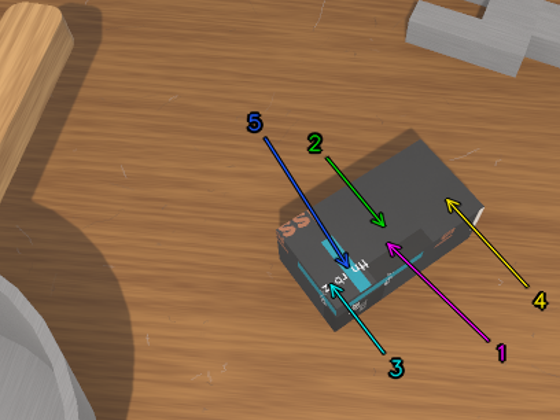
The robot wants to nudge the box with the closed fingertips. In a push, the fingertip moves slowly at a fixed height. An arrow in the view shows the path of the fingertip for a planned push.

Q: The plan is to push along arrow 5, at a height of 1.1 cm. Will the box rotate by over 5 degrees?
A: Yes.
